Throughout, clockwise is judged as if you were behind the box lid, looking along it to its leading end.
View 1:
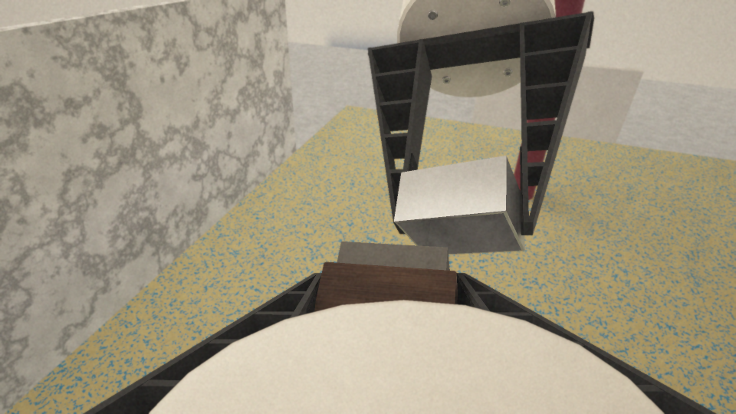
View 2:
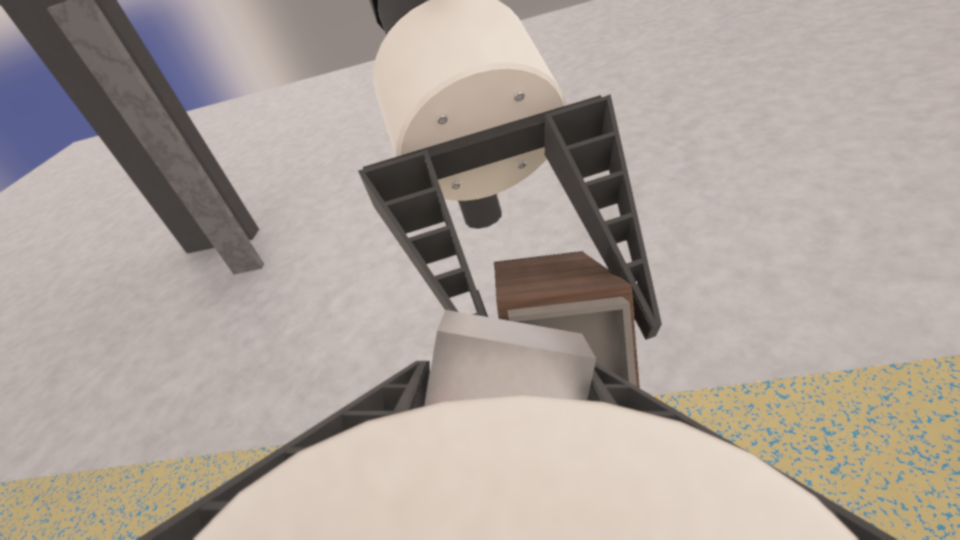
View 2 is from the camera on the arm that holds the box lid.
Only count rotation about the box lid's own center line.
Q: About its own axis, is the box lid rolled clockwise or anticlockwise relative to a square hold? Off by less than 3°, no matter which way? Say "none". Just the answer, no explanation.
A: Clockwise
